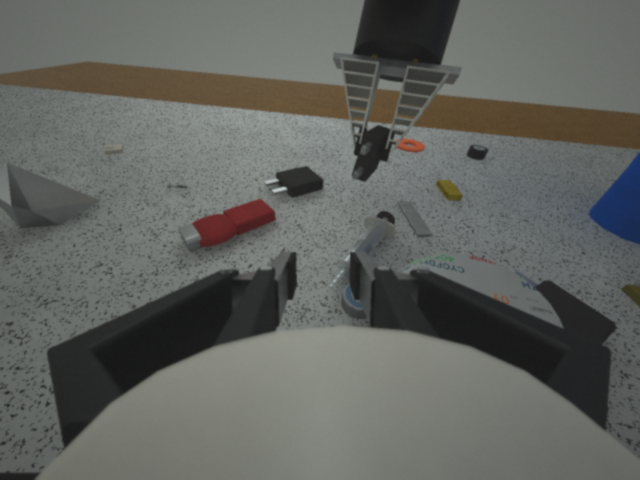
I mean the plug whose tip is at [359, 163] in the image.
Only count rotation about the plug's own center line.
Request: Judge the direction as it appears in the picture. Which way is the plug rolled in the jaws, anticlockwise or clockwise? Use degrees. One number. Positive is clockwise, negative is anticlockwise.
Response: 7

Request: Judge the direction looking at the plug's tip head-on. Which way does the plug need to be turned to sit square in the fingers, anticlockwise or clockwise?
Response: anticlockwise

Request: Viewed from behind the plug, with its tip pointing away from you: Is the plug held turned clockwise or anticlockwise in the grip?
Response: anticlockwise

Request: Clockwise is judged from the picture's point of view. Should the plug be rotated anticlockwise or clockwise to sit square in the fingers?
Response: anticlockwise
